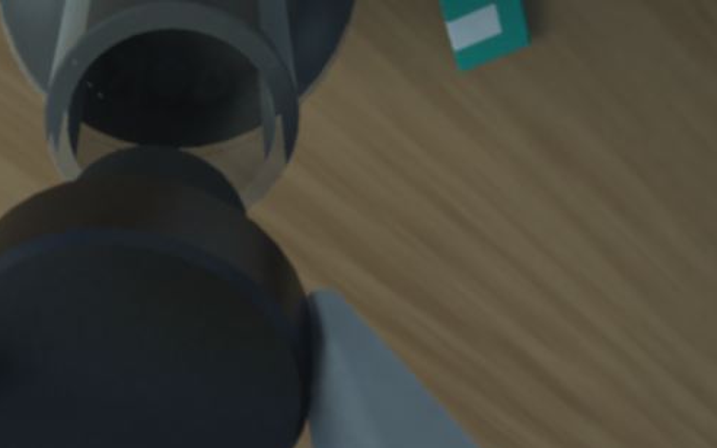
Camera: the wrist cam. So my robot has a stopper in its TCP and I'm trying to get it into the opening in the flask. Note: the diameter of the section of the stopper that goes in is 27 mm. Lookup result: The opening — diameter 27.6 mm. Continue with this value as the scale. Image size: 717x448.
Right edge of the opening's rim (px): (274,133)
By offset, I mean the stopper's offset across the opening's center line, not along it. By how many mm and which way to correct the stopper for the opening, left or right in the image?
1.6 mm right
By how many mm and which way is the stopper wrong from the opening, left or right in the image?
1.6 mm left
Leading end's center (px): (153,232)
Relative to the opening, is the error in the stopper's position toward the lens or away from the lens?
Away from the lens
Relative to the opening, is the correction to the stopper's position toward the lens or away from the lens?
Toward the lens
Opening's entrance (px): (170,129)
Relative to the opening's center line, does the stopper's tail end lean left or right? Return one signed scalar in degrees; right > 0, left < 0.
-5
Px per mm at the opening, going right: 7.5
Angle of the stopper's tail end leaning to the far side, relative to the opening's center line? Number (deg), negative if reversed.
-4
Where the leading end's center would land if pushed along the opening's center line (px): (158,149)
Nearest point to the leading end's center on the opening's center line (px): (167,213)
